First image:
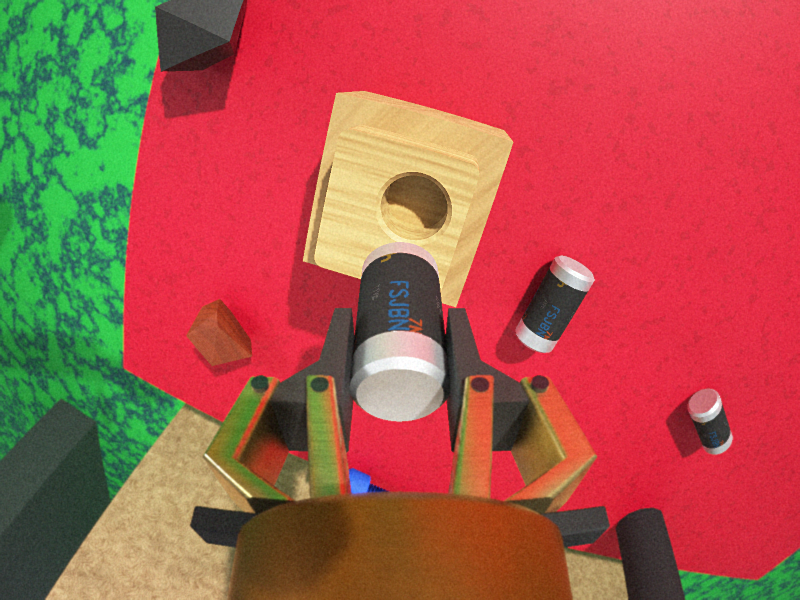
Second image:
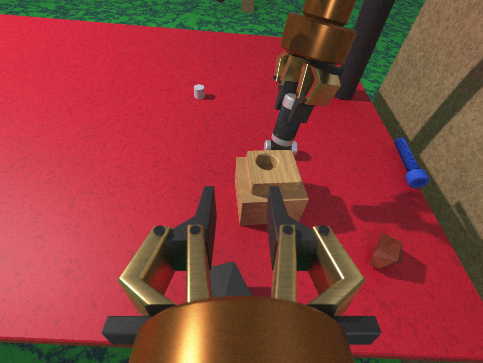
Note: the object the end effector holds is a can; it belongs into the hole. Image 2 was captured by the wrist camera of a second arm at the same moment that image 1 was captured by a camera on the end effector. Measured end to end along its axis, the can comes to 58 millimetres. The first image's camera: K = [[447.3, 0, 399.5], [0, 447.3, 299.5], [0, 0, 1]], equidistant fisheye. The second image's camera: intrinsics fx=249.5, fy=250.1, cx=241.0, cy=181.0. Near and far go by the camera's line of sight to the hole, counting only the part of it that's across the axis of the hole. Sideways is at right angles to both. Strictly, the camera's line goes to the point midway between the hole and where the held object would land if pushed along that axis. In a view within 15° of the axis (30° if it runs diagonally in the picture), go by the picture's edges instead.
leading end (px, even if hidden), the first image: (399, 270)
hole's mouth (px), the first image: (413, 209)
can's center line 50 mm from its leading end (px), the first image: (399, 374)
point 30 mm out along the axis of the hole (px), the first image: (403, 231)
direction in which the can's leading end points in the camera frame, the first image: [0.00, -0.64, 0.76]
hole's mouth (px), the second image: (267, 161)
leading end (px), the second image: (281, 141)
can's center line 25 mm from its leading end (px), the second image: (287, 123)
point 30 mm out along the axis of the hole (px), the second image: (270, 144)
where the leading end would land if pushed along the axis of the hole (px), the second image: (277, 159)
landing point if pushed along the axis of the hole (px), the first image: (411, 241)

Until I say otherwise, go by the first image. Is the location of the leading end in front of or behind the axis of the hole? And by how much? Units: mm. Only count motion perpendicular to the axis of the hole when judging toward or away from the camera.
behind, 13.7 mm

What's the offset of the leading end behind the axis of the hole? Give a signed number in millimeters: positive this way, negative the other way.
13.7

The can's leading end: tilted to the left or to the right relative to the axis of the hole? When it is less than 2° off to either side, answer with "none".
left

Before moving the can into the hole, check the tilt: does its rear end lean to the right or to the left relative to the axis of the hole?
right

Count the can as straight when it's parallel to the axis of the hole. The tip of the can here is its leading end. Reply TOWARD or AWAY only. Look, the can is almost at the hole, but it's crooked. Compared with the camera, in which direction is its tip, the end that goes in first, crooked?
TOWARD

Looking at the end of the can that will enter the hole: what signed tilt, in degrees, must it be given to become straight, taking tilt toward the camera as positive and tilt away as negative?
-9.1°

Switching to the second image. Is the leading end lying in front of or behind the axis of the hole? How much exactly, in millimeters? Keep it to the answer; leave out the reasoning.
behind, 7.4 mm

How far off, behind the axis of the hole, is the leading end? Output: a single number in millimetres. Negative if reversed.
7.4

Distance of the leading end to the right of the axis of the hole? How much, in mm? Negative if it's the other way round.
12.4

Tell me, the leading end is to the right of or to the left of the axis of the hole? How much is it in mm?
right, 12.4 mm
